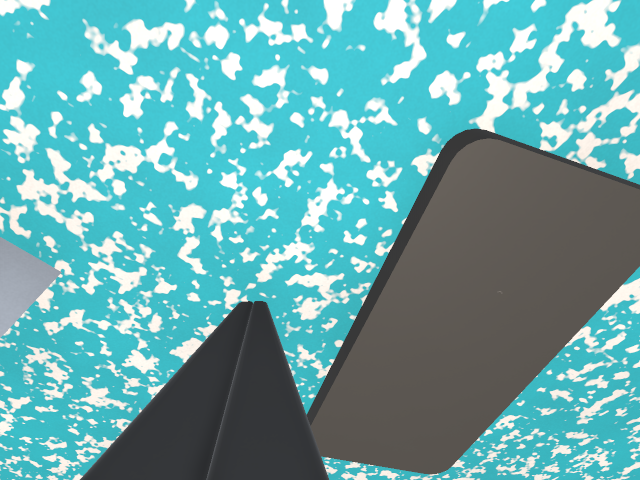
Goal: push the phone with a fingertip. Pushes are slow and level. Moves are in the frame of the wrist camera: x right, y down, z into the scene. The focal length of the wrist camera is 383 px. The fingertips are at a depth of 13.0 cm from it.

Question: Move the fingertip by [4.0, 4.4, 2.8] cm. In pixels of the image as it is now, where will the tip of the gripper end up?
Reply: [361, 400]

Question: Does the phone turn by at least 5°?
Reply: Yes.
